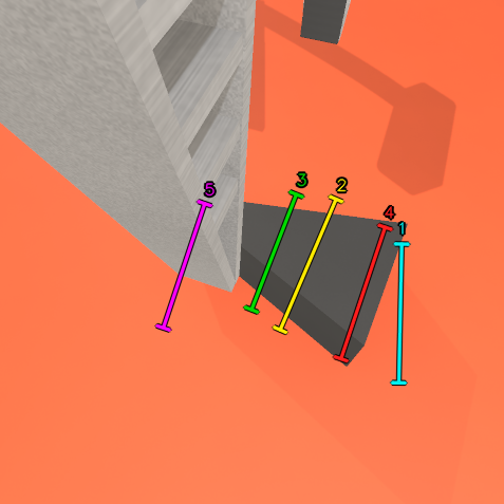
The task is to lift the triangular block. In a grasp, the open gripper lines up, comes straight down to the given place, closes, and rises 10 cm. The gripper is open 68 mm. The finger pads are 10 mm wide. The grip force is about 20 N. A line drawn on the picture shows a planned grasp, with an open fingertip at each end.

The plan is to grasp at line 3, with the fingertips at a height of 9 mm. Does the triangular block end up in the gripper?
Yes.
